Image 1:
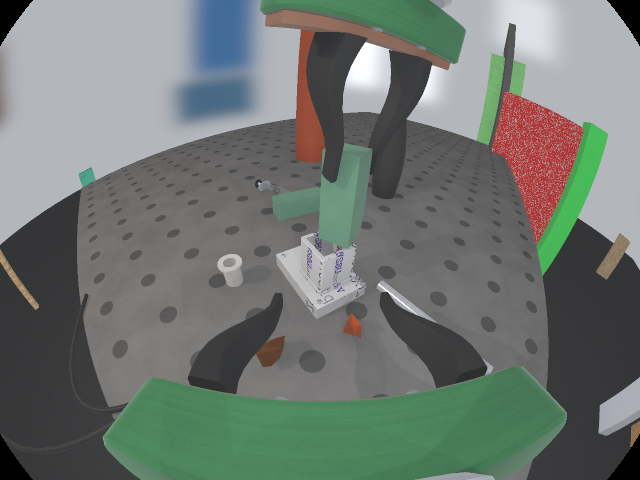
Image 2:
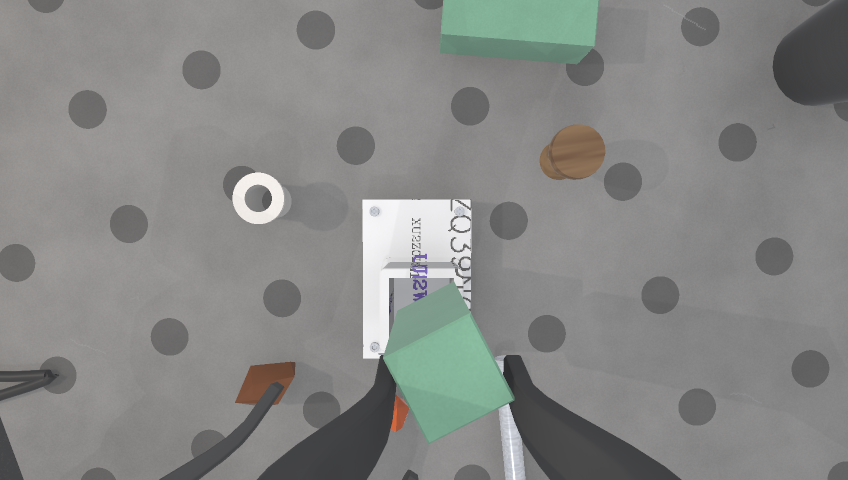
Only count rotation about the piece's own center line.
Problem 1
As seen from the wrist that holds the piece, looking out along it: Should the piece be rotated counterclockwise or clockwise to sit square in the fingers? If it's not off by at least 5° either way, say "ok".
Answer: Clockwise
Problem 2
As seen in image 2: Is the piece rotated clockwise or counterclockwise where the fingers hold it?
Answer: Counterclockwise
